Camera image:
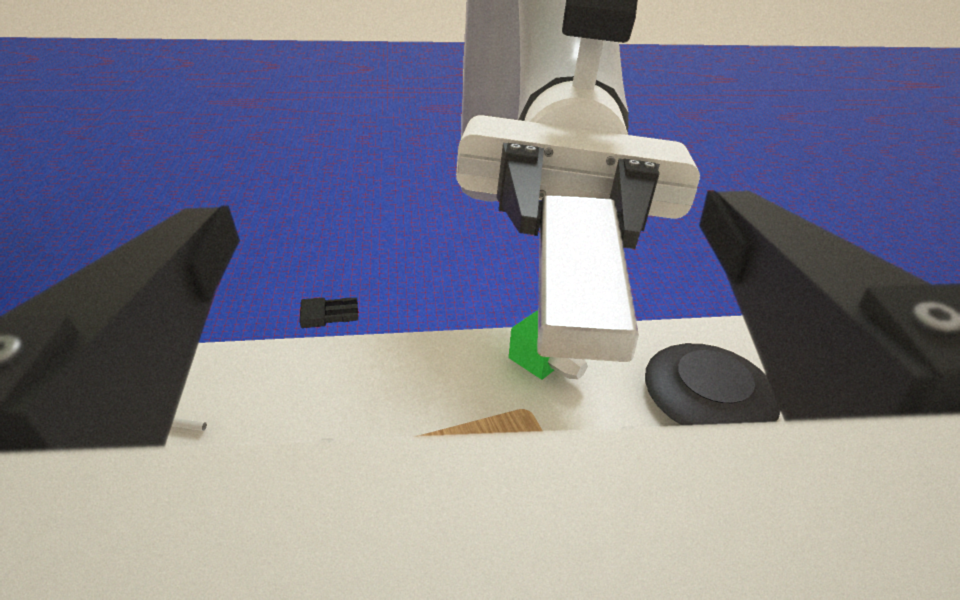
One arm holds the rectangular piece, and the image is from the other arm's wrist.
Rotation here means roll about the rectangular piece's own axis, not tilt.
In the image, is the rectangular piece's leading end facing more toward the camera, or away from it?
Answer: Toward
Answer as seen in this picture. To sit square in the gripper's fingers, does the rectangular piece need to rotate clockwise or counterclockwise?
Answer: Clockwise
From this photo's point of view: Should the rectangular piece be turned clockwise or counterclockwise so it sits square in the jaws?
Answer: Clockwise
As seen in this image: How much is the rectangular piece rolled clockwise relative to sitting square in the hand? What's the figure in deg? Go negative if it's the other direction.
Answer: -4
